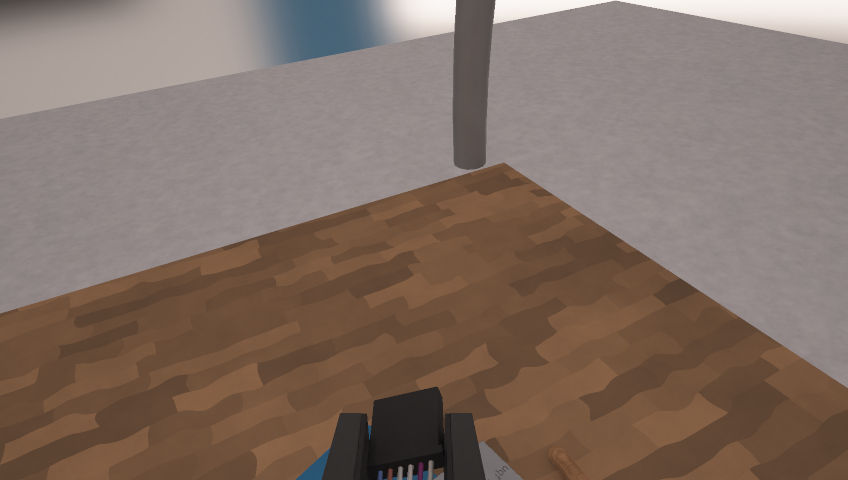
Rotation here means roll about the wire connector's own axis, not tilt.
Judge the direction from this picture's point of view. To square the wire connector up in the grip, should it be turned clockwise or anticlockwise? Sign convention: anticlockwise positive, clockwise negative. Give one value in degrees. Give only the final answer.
-18
